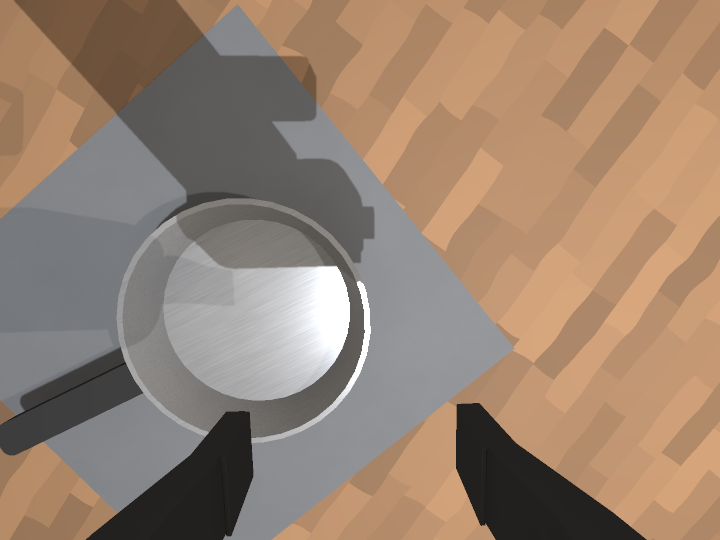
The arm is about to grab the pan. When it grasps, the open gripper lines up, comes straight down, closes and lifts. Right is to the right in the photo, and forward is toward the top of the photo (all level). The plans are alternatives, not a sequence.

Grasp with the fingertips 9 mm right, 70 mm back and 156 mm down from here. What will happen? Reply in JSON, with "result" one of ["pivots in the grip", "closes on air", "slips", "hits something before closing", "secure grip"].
{"result": "hits something before closing"}

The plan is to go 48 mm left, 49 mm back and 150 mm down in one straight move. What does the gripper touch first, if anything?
The pan

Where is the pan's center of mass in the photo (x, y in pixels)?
(245, 320)

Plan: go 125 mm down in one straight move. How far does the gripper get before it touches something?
All the way
